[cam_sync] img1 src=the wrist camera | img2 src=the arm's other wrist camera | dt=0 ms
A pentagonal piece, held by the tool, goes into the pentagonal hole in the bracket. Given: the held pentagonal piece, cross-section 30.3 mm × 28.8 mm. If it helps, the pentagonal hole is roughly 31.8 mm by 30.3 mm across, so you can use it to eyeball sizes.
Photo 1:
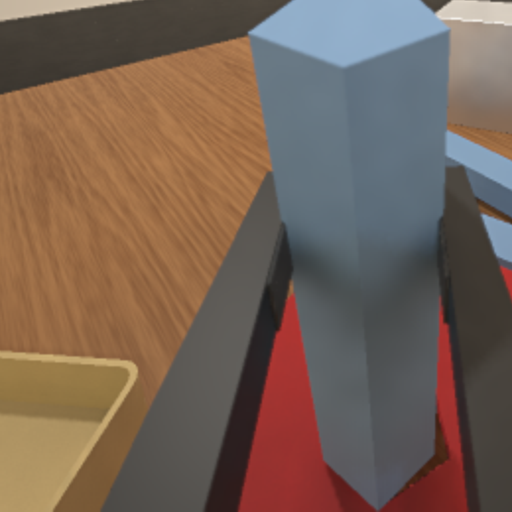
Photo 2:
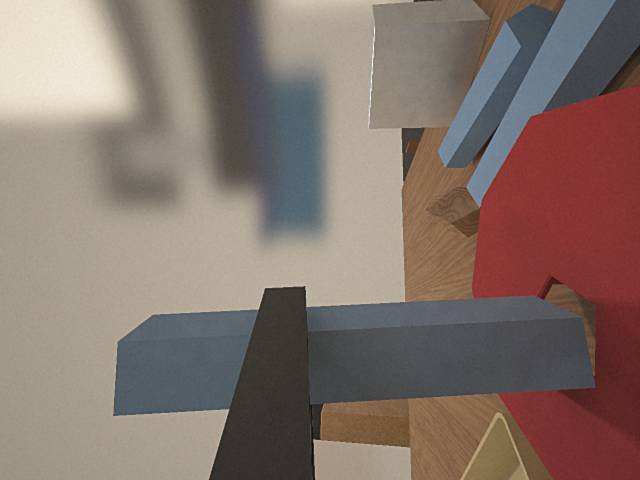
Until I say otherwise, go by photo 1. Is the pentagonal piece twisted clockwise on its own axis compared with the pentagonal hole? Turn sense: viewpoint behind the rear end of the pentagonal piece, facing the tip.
no
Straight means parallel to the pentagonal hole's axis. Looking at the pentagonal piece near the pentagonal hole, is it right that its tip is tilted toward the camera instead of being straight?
No
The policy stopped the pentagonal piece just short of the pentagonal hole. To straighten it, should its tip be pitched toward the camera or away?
Its tip should be pitched toward the camera.
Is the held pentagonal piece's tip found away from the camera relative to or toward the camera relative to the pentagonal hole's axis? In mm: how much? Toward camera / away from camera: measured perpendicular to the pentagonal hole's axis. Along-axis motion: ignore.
toward, 2.6 mm
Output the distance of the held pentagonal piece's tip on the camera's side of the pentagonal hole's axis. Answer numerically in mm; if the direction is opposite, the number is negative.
2.6
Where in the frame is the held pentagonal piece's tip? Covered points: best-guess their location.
[379, 435]
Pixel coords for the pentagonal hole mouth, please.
[395, 429]
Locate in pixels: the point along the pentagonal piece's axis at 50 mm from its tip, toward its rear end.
[372, 326]
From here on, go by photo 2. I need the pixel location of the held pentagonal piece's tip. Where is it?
[552, 343]
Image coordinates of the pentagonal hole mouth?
[559, 327]
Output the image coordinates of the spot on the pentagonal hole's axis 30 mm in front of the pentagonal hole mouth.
[462, 323]
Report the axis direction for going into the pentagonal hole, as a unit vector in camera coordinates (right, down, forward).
[0.99, 0.01, -0.10]
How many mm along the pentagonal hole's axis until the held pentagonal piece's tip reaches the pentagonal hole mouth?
2.4 mm
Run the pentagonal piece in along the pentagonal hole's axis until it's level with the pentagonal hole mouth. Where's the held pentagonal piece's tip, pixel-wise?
[560, 344]
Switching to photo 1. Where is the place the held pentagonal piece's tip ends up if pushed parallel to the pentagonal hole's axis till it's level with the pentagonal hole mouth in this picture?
[379, 441]
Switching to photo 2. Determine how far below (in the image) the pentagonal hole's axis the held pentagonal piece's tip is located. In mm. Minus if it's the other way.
5.2
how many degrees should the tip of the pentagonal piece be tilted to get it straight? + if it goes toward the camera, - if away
+6°
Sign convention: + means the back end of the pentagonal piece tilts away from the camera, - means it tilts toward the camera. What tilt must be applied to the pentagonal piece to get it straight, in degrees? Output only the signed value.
+6
